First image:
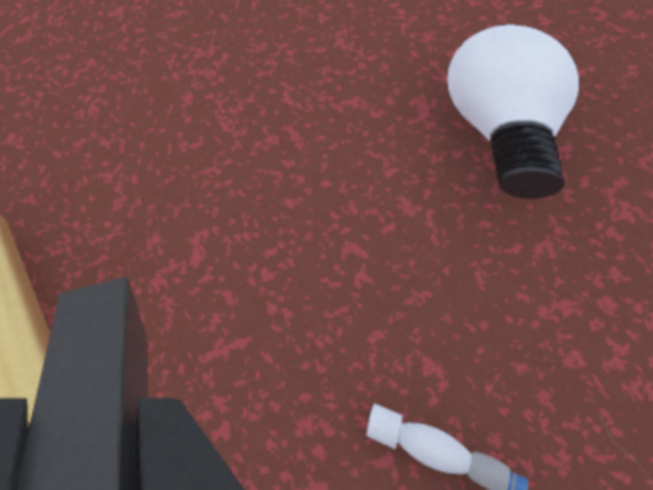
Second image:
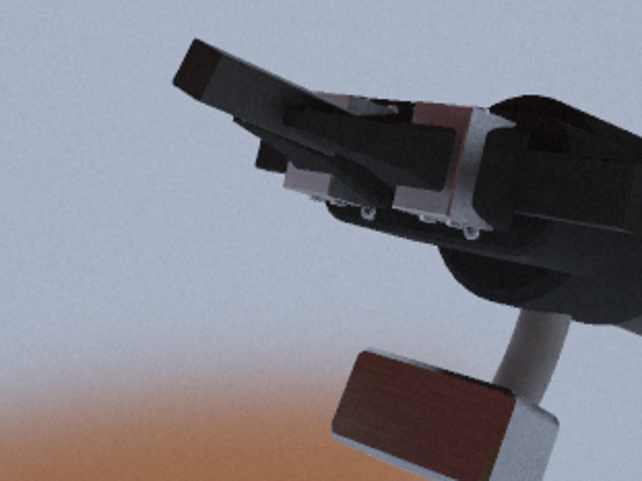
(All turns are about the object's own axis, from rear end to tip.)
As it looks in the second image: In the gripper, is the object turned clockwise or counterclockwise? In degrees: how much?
clockwise, 16.9°

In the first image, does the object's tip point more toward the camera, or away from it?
away
